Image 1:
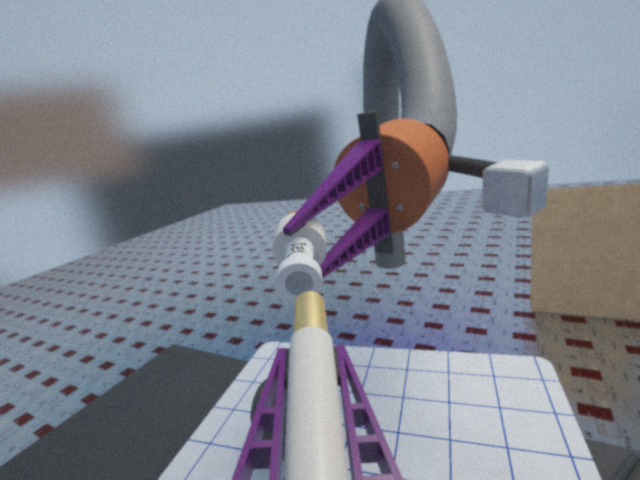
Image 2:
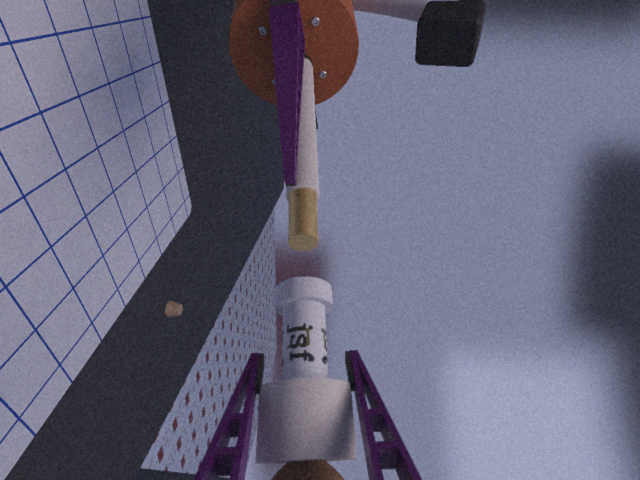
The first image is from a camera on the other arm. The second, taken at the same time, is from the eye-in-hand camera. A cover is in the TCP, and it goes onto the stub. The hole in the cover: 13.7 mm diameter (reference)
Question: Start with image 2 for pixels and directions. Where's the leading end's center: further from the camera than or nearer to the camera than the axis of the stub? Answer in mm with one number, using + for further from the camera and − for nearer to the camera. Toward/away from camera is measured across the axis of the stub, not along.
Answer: +4.7
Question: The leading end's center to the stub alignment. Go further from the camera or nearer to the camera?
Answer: nearer
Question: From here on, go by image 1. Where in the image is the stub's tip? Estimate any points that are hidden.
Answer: (309, 304)
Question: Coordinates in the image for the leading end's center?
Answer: (299, 283)
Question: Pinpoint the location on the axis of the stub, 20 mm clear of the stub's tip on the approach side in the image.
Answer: (308, 280)
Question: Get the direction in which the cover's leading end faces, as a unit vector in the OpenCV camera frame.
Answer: [0.04, 0.41, -0.91]
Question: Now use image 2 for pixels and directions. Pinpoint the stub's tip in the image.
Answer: (303, 242)
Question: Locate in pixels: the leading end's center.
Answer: (303, 289)
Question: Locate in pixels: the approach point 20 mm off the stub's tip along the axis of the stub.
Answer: (304, 286)
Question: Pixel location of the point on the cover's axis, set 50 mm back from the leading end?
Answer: (306, 431)
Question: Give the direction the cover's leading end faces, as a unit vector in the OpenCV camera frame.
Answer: [-0.03, -0.84, 0.55]
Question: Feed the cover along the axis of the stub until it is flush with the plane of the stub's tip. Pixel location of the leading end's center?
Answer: (303, 248)
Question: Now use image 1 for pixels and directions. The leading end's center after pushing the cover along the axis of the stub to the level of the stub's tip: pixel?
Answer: (298, 306)
